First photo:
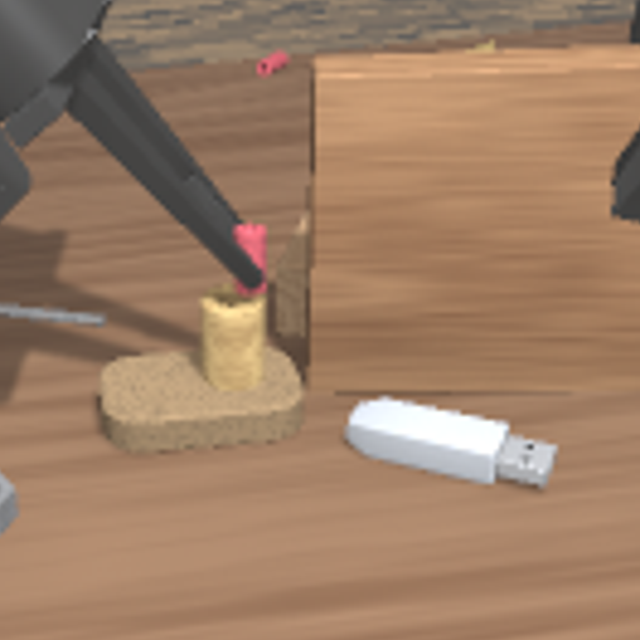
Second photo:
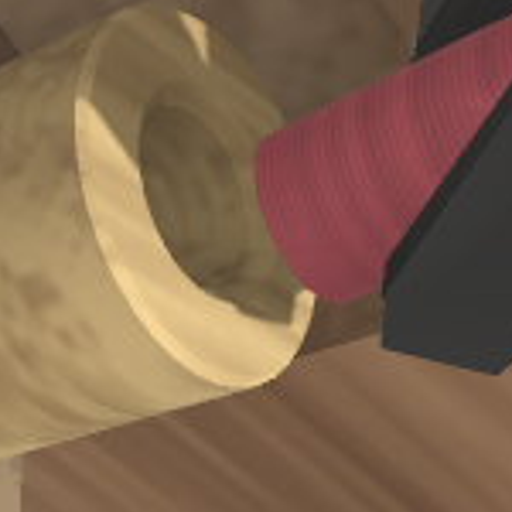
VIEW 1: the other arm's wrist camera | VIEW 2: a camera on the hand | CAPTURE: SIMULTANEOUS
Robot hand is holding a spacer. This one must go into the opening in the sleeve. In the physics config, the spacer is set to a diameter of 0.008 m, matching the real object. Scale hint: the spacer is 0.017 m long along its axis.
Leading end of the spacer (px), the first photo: (250, 290)
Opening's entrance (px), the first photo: (232, 297)
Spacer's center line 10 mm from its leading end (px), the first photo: (249, 254)
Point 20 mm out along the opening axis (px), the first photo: (232, 227)
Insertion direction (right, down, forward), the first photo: [0.07, 0.87, 0.48]
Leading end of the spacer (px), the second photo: (307, 218)
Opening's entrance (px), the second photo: (209, 191)
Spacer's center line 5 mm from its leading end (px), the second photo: (417, 168)
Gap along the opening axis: 1.6 mm
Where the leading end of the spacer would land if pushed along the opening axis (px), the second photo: (273, 230)
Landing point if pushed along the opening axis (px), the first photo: (250, 296)
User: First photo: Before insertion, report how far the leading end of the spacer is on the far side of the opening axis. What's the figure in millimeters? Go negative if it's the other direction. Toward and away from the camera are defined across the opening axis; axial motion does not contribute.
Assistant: 0.9
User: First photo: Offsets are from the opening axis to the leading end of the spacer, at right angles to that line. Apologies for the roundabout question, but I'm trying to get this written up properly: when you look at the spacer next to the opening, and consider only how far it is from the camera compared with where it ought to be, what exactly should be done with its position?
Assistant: Move it closer to the camera
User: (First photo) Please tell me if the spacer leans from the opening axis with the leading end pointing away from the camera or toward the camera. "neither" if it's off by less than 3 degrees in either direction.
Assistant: Toward
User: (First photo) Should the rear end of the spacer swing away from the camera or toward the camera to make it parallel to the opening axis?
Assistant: Toward
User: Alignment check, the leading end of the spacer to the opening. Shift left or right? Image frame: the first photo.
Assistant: Left
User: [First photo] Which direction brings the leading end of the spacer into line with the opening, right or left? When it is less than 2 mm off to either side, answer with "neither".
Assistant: Left
